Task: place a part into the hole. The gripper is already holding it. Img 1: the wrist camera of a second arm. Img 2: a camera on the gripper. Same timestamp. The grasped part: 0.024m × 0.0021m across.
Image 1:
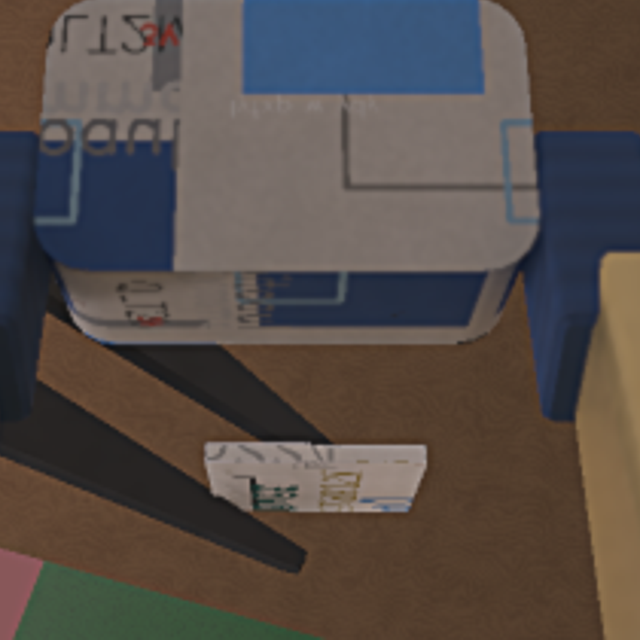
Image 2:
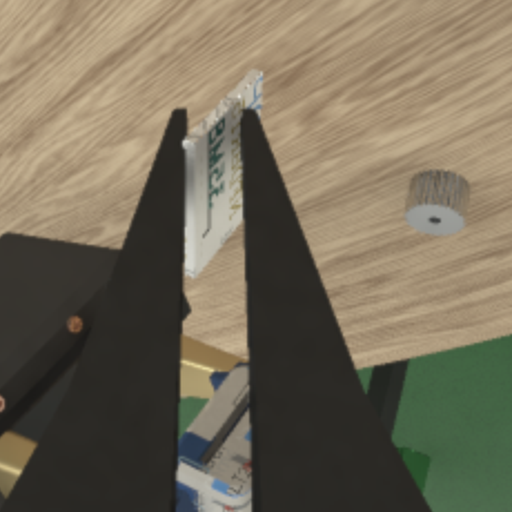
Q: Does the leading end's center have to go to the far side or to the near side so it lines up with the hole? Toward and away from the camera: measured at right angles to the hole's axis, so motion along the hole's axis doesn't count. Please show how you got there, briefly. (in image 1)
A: Image 1: leading end at (315, 453), hole at (274, 247)
Image 2: leading end at (222, 237), hole at (230, 423)
Let g be the gap along the axis, d the offset away from image 1's camera, and s the offset to the right in image 1
s ≈ 4.3 mm
In image 1 it looks 22.1 mm out along the axis: 0.3 g - 0.95 d + 0.05 s = 22.1
In image 2 it looks 35.6 mm out along the axis: 0.55 g - 0.36 d + 0.75 s = 35.6
Solving: g = 55.2 mm, d = -5.6 mm
Answer: far side
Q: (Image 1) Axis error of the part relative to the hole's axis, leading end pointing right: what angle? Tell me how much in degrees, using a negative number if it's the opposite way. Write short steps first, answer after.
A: Leading end at (315, 453)
30 mm back along its center line: (312, 500)
If it were straight, that would be at (312, 500)
The difference has a component of 0.0 px left
At about 8.0 px/mm, that's 0.0 / 8.0 = 0.0 mm
Its tail end leans asin(0.0 / 30) = 0° that way
Answer: 0
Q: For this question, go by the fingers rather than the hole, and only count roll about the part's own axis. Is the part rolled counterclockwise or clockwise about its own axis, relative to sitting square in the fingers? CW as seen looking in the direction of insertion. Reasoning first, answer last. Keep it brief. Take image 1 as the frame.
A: Across its leading end, its midline runs from (205, 452) to (426, 455)
Square in the fingers, that would run from (222, 396) to (413, 513)
So it's rolled about 30° clockwise
Answer: clockwise
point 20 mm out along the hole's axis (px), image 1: (276, 314)
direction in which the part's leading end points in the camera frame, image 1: [0.00, -0.49, -0.87]
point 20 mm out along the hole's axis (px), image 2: (233, 373)
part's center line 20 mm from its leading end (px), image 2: (224, 158)
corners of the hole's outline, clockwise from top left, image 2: (251, 384), (262, 389), (208, 464), (197, 459)
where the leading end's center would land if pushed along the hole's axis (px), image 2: (218, 401)
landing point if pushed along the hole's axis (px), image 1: (327, 318)
